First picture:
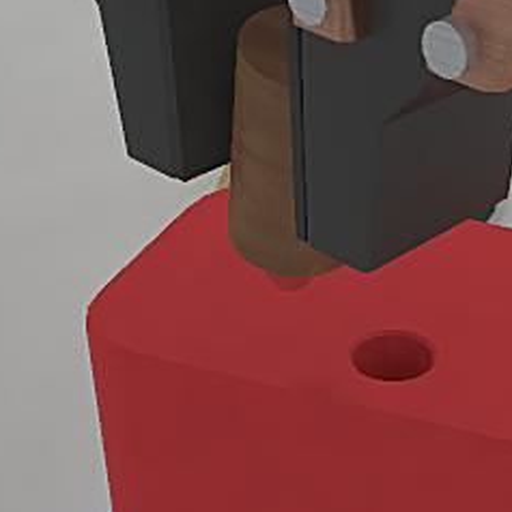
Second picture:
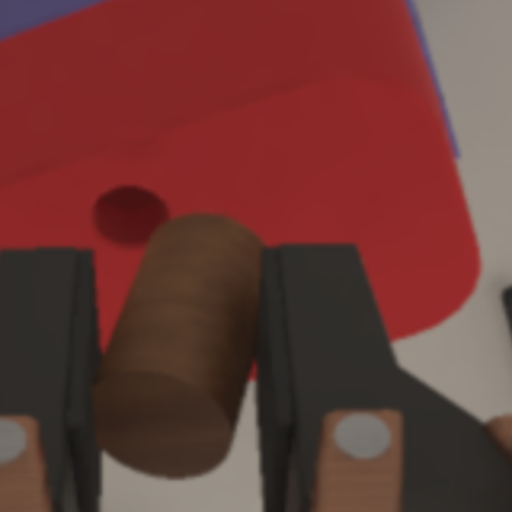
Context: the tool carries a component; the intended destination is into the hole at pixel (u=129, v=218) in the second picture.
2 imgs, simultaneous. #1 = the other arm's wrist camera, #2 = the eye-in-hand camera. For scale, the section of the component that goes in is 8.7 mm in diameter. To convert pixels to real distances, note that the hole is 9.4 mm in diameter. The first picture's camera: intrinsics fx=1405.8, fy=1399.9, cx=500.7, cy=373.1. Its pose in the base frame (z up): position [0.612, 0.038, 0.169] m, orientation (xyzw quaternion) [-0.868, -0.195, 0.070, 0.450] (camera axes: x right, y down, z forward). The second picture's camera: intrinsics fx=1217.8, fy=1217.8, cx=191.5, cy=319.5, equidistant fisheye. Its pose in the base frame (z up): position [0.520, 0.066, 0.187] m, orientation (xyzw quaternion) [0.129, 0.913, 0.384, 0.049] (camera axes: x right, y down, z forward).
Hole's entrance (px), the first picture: (392, 354)
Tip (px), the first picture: (289, 279)
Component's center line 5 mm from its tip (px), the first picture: (292, 246)
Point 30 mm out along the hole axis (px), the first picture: (395, 115)
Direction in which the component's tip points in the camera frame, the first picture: [-0.18, 0.67, 0.72]
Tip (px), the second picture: (223, 227)
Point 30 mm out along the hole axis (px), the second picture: (122, 410)
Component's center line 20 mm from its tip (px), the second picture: (184, 345)
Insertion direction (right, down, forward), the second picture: [-0.01, -0.71, 0.70]
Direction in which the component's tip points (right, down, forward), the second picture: [0.22, -0.65, 0.73]
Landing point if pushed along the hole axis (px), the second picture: (221, 182)
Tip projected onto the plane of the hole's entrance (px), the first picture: (291, 336)
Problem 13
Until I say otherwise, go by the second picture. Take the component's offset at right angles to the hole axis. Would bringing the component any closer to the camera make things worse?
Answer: Yes
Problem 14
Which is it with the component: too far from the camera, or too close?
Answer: Too close to the camera, 5.6 mm.
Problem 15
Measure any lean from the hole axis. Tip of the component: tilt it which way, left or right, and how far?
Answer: 13° to the left
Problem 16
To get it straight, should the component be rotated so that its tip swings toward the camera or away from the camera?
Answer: Toward the camera
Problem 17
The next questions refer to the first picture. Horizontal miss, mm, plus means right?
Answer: -11.6 mm
